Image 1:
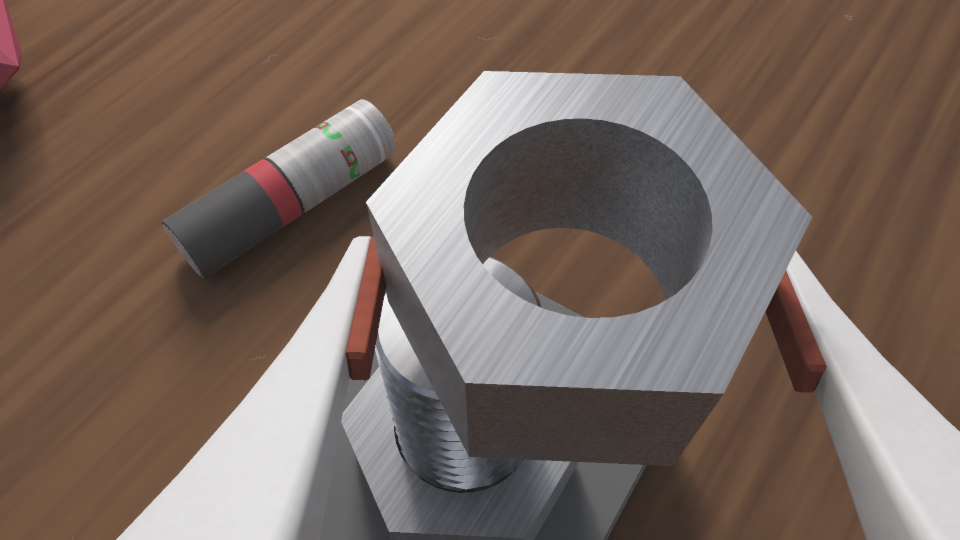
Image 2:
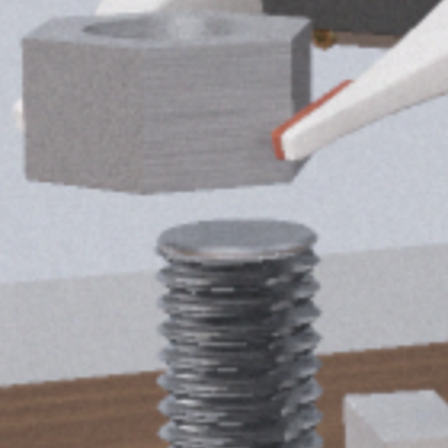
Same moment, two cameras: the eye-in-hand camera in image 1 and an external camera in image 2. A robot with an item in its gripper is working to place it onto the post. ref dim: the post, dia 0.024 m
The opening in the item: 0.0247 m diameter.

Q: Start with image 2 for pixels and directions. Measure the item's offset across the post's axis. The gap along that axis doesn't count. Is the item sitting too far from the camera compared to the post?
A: Yes
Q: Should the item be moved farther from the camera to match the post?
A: No
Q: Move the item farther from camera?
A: No
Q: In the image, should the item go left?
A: No
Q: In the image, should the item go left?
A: No
